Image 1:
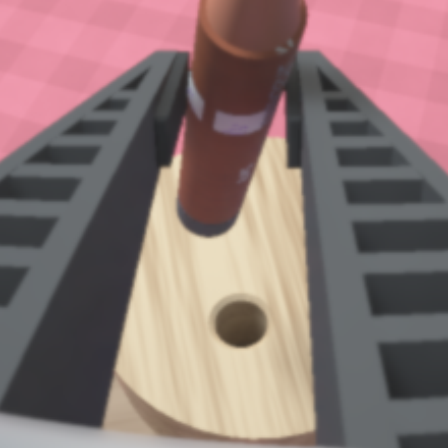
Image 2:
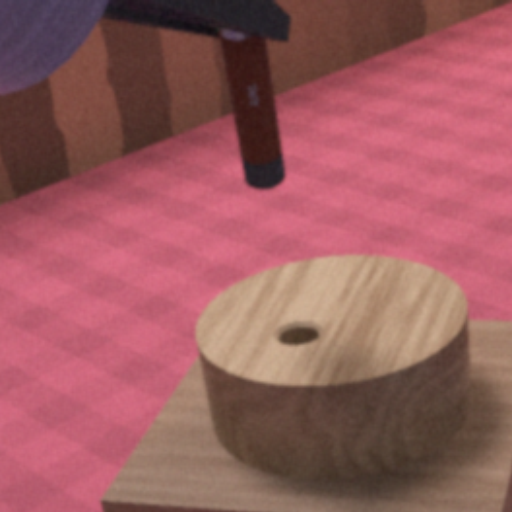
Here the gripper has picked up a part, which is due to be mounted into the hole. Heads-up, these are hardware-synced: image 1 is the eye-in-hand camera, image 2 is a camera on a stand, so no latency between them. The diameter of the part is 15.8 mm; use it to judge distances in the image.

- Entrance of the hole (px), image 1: (240, 321)
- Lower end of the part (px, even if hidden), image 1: (207, 208)
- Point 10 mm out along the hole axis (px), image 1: (239, 308)
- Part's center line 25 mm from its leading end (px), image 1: (215, 172)
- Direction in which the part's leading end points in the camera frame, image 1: [-0.15, 0.49, 0.86]
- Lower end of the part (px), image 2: (265, 178)
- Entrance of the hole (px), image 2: (298, 332)
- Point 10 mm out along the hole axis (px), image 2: (295, 311)
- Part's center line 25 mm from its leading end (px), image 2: (256, 123)
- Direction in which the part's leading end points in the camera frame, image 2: [0.07, 0.62, 0.78]
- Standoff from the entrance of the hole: 65.2 mm
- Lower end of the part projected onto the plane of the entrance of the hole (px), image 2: (286, 329)
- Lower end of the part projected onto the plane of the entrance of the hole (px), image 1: (222, 318)
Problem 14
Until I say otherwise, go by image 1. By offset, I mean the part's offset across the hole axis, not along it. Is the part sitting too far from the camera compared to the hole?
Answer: Yes
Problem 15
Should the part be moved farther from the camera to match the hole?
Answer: No
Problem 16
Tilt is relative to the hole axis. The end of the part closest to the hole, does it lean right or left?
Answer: It leans left.
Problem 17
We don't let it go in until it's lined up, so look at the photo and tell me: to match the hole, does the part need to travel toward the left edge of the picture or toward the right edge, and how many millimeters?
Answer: Toward the right edge, 5.9 mm
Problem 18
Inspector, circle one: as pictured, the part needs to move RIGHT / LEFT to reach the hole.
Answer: Right
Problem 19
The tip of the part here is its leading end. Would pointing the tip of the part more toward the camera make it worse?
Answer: No
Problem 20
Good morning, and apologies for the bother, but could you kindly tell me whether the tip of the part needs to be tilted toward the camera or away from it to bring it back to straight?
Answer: Toward
